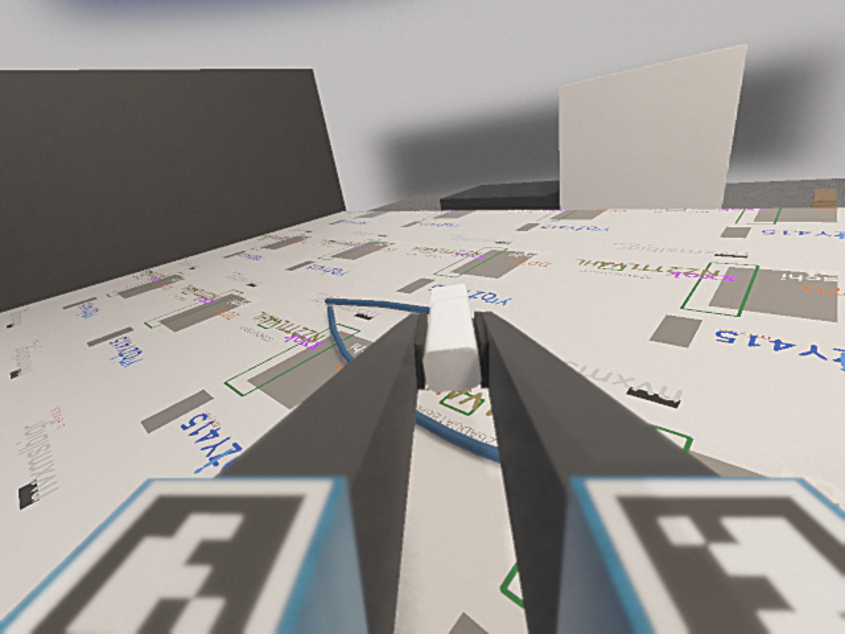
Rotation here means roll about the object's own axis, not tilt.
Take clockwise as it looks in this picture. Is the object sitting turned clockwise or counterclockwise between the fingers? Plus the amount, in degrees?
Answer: 6 degrees counterclockwise

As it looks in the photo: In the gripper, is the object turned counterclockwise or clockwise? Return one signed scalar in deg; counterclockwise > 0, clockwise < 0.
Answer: 6

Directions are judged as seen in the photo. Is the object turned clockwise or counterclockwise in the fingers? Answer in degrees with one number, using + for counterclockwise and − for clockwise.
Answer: 6
